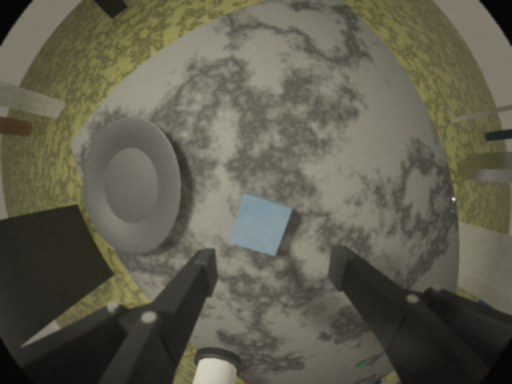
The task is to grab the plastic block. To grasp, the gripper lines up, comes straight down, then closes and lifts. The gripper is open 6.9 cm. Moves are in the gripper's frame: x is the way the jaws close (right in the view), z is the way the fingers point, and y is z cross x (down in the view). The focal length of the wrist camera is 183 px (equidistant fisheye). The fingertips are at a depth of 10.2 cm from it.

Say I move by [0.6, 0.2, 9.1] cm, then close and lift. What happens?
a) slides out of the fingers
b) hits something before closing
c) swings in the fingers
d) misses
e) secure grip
b

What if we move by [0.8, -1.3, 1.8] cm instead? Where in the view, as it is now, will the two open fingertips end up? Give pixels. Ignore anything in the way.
[232, 235] and [332, 232]

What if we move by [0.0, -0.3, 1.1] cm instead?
[219, 252] and [324, 250]
